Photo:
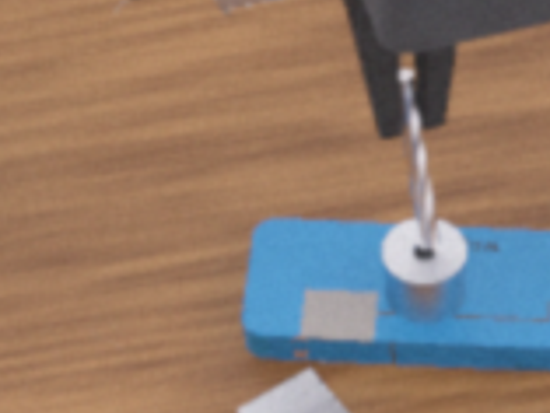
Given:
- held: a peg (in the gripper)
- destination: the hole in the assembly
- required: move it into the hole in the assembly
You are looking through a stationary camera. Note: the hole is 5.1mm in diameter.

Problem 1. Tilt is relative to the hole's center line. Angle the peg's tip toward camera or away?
away
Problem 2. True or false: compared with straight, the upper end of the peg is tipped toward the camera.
False
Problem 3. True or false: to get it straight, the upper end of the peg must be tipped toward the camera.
True
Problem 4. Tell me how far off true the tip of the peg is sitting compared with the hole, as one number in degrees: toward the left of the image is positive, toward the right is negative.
-7°
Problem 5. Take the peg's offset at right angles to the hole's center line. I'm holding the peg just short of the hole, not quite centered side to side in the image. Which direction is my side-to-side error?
Rightward.
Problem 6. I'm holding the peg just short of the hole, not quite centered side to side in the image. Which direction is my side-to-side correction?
Leftward.
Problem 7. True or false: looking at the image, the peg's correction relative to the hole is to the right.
False
